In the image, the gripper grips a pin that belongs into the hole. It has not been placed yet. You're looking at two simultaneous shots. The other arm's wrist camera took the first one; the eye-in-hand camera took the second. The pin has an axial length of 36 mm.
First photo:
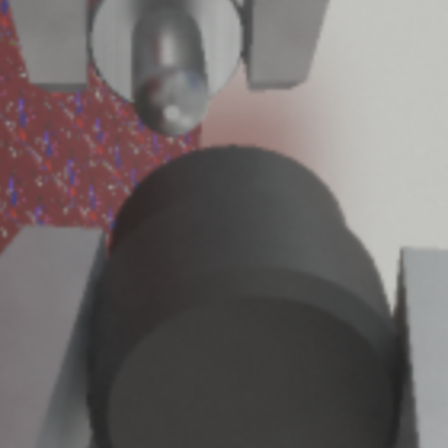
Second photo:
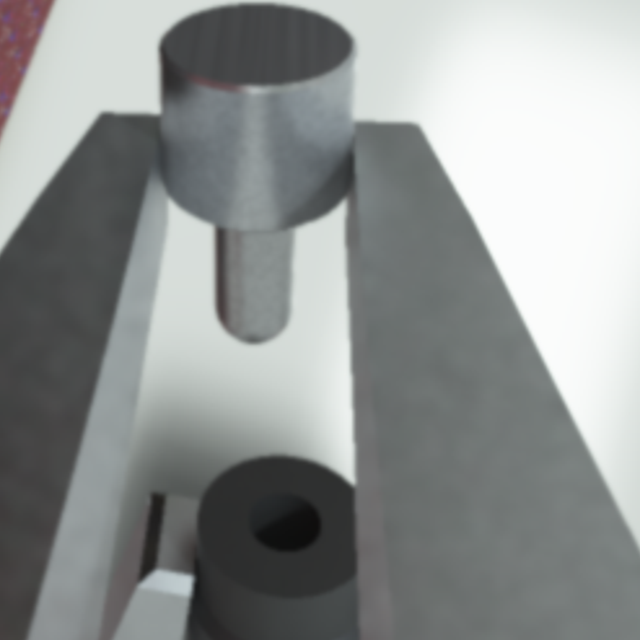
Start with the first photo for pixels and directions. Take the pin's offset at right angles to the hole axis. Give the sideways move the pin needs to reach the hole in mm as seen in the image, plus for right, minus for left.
+4.1 mm
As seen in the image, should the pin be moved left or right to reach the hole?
Right
